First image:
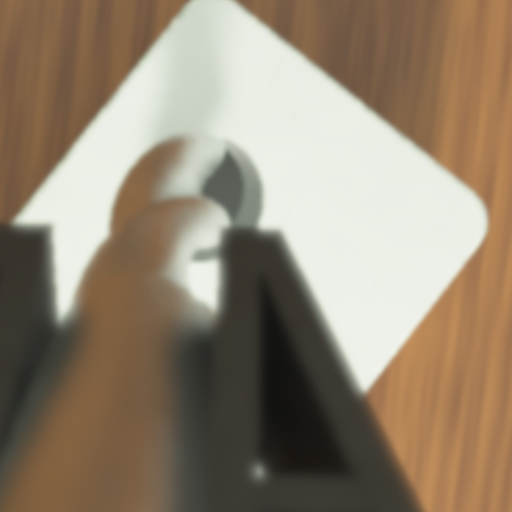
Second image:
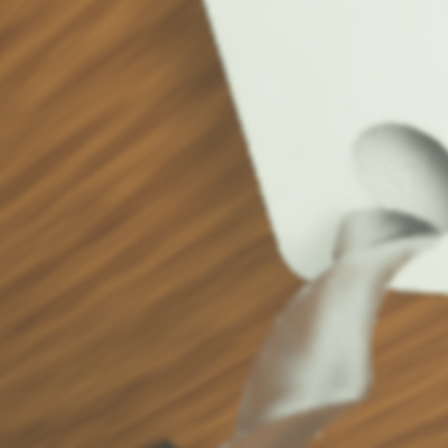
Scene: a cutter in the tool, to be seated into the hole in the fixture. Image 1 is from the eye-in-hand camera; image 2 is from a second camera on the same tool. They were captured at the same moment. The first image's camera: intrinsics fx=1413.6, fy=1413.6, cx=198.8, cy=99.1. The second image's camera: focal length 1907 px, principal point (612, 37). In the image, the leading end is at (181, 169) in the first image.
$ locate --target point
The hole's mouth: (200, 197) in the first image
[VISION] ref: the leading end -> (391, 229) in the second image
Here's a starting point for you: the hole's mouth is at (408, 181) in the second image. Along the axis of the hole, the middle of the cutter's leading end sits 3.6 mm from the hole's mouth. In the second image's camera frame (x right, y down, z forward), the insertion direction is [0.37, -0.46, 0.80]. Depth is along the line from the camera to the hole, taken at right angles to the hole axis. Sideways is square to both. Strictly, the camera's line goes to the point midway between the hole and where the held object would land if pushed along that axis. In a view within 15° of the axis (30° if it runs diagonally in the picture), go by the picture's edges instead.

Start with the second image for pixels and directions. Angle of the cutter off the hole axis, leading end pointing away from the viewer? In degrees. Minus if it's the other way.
10.7
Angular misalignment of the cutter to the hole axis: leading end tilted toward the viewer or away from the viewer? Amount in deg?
10.7 degrees away
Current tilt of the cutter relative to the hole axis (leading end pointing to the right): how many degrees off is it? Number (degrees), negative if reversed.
-6.9
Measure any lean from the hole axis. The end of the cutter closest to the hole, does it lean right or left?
It leans left.
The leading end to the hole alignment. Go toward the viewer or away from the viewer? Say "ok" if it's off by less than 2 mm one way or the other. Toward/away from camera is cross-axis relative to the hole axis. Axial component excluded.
toward
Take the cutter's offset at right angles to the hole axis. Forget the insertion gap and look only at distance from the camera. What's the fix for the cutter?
Move it toward the camera.
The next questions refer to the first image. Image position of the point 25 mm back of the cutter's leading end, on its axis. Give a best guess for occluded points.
(165, 234)
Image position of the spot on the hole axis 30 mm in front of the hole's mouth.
(222, 213)
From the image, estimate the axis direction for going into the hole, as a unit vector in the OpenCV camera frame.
[-0.06, 0.02, 1.00]
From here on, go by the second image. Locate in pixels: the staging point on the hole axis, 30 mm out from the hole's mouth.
(252, 360)
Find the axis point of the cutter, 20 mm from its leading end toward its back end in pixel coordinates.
(330, 342)
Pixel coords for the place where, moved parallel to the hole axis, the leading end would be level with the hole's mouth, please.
(407, 210)
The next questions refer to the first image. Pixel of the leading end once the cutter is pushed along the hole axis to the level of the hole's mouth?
(179, 169)
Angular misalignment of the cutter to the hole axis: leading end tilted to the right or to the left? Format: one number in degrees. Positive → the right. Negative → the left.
5.9
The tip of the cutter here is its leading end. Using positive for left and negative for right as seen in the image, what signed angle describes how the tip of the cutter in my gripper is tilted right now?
-5.9°
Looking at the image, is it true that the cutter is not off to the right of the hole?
Yes
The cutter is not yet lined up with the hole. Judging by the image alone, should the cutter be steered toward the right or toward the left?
Toward the right
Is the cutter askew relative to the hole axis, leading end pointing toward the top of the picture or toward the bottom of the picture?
up
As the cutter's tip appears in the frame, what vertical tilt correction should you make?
Tip tilted down
